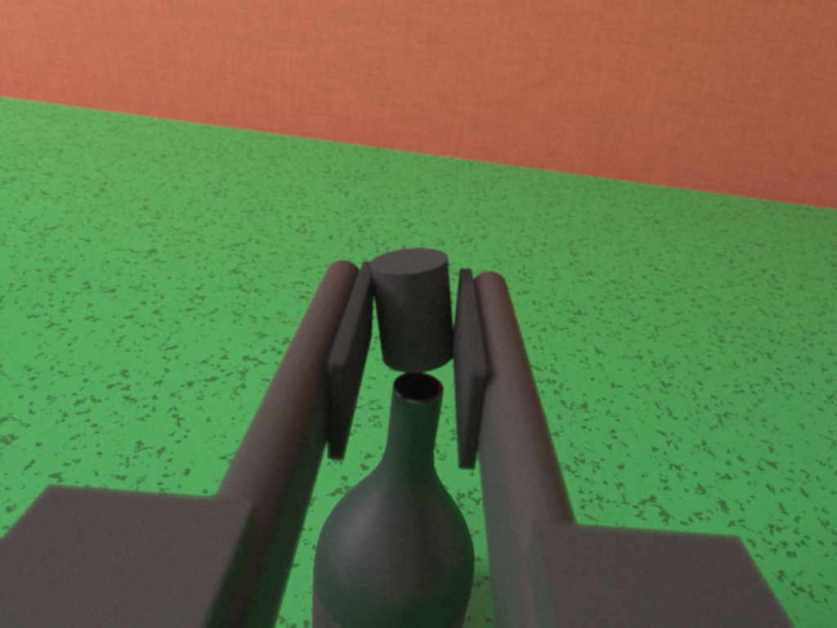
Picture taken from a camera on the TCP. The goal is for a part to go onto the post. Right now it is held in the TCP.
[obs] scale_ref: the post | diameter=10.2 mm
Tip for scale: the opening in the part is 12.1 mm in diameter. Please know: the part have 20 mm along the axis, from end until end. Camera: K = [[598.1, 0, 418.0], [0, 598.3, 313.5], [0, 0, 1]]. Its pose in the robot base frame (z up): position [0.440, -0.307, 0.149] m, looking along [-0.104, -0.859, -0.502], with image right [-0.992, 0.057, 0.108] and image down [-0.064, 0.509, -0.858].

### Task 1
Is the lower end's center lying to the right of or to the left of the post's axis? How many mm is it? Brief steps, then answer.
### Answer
Lower end at (418,355), post at (418,386)
Gap along the axis ≈ 3.6 mm
Pushed straight on, it lands at (416,369)
Its miss has a component of 3.8 px to the left
Scale that way ≈ 4.96 px/mm
Offset = 3.8 / 4.96 = 0.8 mm
Answer: left, 0.8 mm
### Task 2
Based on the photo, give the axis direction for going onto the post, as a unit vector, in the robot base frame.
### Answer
[0.00, 0.00, -1.00]
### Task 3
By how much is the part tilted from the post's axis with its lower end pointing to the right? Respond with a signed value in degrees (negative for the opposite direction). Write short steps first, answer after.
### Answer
Lower end at (418,355)
20 mm back along its center line: (409,262)
If it were straight, that would be at (430,266)
The difference has a component of 22.1 px to the left
At about 5.34 px/mm, that's 22.1 / 5.34 = 4.1 mm
Its rear end leans asin(4.1 / 20) = 12° that way, so its lower end points to the right
Answer: 12
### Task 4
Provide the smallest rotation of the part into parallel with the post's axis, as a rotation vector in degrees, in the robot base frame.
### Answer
[-7, -11, 0]
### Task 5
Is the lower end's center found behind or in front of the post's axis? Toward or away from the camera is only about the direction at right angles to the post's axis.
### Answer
behind
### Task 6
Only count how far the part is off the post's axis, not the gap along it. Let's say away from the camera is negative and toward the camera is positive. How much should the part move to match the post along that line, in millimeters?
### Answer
+5.4 mm
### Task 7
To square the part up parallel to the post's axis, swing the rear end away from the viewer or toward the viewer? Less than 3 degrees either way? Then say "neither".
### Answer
toward
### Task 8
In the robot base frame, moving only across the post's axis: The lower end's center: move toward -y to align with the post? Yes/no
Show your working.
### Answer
Move to the right ≈ 0.8 mm, along [-0.99, 0.14, 0.00]
Move away from the viewer ≈ -5.4 mm, along [-0.14, -0.99, 0.00]
y: 0.8 × 0.14 + -5.4 × -0.99 = 5.5 mm
Answer: no
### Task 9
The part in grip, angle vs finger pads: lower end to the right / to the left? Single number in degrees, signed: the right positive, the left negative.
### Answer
9
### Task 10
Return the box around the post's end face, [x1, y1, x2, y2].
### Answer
[392, 371, 444, 402]
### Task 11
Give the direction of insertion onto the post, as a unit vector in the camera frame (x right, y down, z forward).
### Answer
[-0.11, 0.86, 0.50]
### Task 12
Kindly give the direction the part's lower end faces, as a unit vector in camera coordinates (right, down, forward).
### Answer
[0.09, 0.91, 0.40]
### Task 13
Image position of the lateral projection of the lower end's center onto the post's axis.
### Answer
(420,371)
